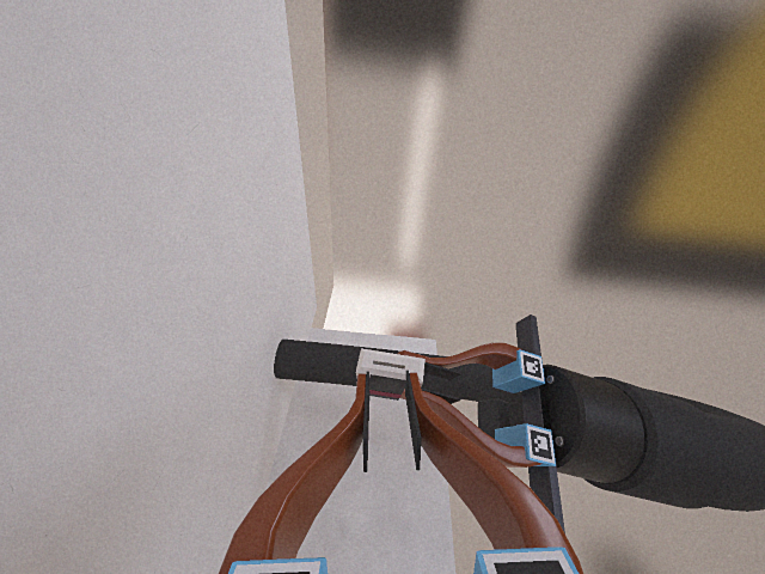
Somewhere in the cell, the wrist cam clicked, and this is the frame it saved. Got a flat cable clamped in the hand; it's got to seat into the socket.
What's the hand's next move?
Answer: Swing the flat cable's rear end 6 degrees left, pivoting on its tip. Roll it 2 degrees clockwise, as seen from its rear end. Move the flat cable 2.6 mm right and 16.6 mm away from the camera. Then slide it straight in.
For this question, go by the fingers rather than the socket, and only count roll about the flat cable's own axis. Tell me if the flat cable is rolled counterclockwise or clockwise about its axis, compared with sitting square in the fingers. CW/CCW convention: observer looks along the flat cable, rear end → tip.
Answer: Clockwise
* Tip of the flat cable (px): (382, 396)
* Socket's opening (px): (388, 364)
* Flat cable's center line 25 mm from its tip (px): (388, 381)
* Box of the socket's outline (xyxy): [372, 360, 405, 368]
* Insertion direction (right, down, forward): [-0.02, 0.56, 0.83]
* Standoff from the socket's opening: 1.2 mm
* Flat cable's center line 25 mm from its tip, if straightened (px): (382, 380)
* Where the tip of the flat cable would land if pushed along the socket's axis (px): (382, 397)
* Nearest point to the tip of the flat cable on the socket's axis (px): (388, 363)
